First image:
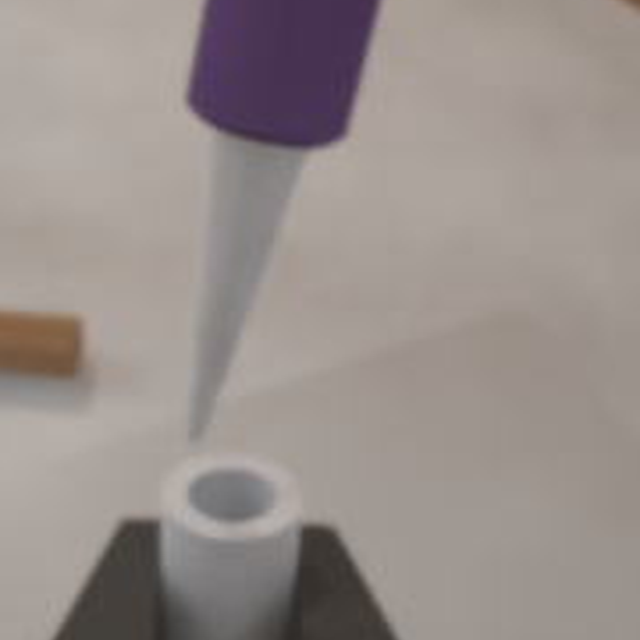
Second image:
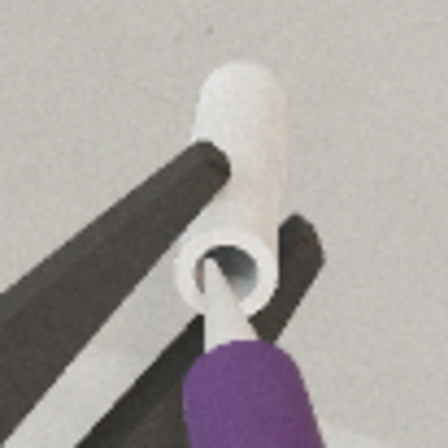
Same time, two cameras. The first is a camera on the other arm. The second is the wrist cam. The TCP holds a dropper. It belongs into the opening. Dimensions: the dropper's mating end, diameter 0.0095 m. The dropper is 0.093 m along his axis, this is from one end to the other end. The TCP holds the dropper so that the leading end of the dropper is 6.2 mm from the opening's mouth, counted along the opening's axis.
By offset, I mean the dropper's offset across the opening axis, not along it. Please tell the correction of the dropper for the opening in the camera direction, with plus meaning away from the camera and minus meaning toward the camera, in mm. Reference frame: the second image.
+4.0 mm
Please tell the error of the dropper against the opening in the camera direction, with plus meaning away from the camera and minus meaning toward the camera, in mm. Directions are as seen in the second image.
-4.0 mm
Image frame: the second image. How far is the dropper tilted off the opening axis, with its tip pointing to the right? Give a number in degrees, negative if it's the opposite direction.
-9
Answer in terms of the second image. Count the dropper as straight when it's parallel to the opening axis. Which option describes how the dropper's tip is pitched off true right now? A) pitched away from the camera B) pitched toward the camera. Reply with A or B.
B
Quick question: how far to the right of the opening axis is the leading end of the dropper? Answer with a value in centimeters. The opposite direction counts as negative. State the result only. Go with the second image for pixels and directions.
-0.26
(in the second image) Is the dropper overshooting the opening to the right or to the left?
left
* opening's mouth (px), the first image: (232, 494)
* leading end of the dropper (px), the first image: (193, 438)
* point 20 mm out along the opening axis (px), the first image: (240, 336)
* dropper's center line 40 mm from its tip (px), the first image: (274, 80)
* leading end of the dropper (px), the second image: (210, 264)
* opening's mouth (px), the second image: (226, 274)
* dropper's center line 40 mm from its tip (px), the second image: (246, 406)
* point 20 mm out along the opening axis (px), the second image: (221, 328)
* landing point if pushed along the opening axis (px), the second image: (212, 249)
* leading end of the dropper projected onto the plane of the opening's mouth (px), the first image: (192, 483)
